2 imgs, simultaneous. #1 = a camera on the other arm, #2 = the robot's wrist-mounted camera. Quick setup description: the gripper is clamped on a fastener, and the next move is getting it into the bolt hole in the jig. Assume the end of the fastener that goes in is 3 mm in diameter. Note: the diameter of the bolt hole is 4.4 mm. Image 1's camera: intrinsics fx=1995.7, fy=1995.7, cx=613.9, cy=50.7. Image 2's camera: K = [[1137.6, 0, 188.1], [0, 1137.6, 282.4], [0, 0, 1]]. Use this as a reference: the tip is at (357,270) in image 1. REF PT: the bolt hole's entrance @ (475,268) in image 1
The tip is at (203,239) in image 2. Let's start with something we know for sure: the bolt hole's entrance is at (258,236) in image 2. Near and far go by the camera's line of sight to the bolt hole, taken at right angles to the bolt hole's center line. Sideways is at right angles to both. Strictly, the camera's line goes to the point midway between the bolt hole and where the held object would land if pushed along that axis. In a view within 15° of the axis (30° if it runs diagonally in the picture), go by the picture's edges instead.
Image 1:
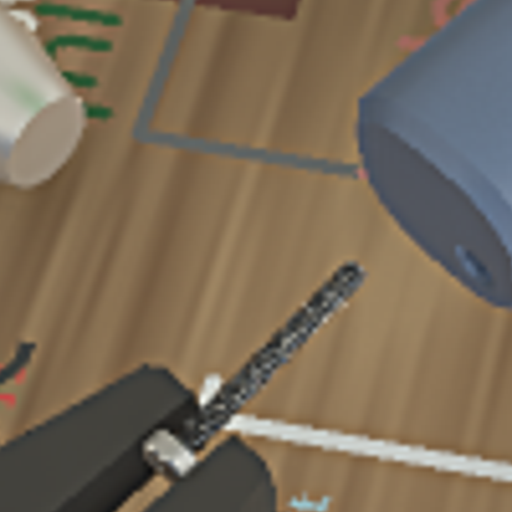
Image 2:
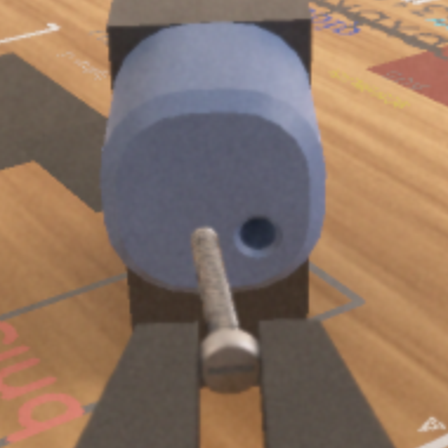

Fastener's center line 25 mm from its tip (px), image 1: (176,454)
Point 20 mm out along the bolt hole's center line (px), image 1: (330,403)
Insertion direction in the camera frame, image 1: [0.68, -0.61, 0.41]
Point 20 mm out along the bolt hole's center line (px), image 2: (265,331)
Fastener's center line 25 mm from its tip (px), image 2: (228,359)
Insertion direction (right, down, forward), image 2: [0.01, -0.53, 0.85]
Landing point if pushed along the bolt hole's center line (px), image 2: (203,197)
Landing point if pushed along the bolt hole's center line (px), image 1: (428,206)
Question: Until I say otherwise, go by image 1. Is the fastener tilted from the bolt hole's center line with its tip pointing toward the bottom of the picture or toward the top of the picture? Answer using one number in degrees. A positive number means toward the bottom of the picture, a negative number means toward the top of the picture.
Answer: -3
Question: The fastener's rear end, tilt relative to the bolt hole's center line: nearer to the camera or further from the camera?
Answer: Nearer
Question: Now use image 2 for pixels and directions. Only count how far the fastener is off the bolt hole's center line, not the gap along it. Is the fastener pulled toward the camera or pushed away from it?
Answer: pulled
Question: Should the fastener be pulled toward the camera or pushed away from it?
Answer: pushed
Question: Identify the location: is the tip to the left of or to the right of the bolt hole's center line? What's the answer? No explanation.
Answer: Left
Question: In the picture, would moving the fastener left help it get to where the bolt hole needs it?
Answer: No
